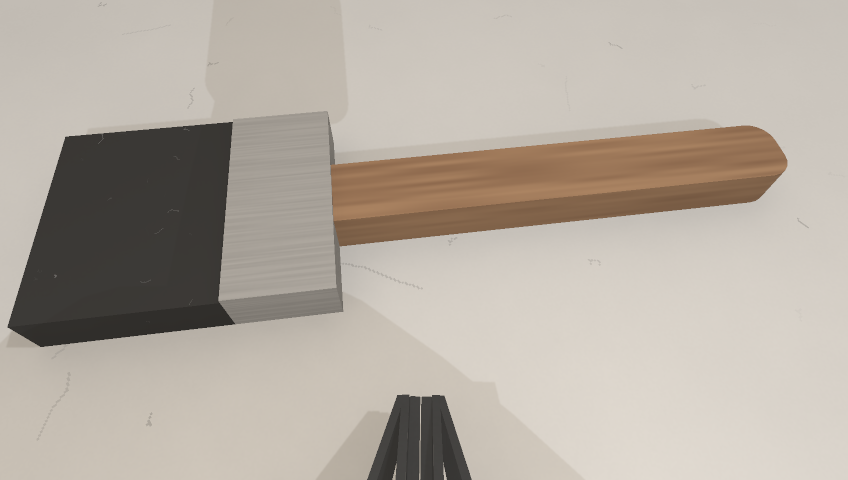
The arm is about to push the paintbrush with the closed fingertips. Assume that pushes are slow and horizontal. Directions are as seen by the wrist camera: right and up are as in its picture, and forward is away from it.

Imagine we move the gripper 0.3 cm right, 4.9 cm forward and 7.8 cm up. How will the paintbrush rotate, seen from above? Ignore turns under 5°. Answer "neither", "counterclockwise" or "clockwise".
counterclockwise

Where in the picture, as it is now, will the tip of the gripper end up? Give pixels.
[430, 97]

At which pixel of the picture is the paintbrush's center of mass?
[339, 204]
